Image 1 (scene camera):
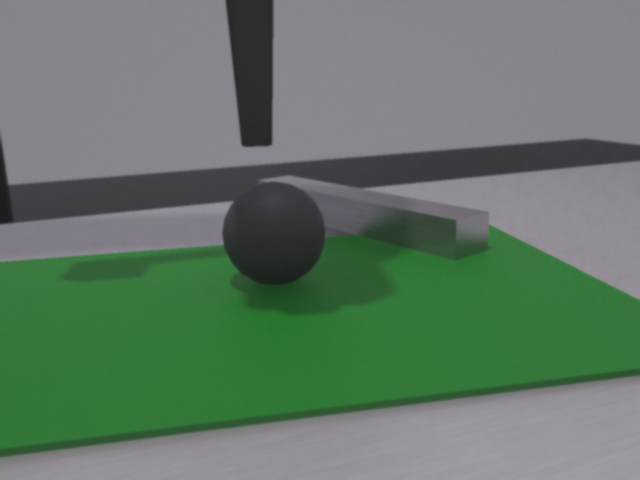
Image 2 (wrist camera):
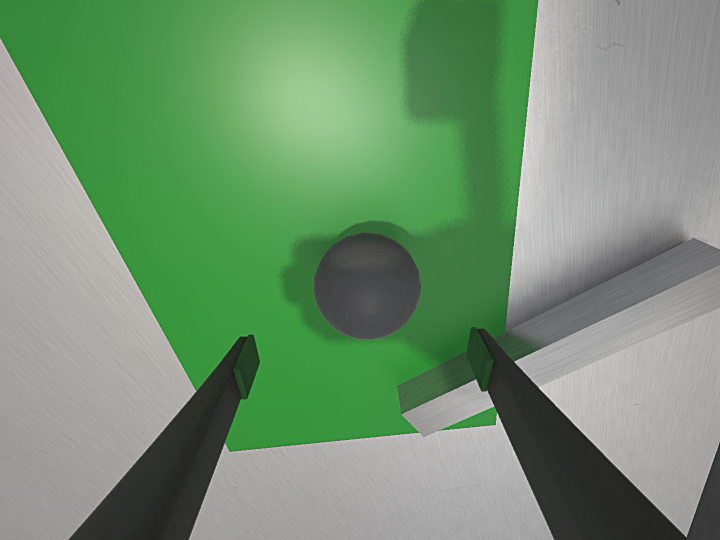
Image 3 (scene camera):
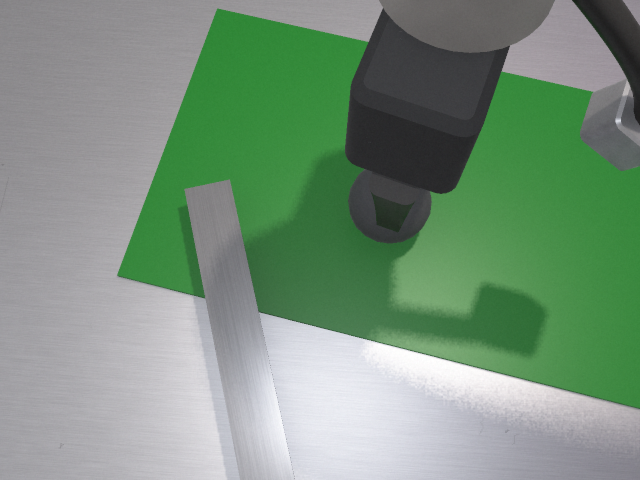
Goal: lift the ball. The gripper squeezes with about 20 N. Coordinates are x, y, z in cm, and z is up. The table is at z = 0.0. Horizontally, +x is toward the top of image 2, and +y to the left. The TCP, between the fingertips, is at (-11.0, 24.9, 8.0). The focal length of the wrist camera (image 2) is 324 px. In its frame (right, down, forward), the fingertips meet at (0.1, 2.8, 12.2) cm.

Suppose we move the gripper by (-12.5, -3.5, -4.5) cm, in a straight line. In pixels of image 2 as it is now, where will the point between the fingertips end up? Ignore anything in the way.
(411, 438)

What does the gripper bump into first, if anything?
Nothing

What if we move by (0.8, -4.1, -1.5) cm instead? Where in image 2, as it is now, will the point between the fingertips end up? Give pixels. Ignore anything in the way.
(462, 301)

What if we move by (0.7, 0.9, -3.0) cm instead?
(341, 285)
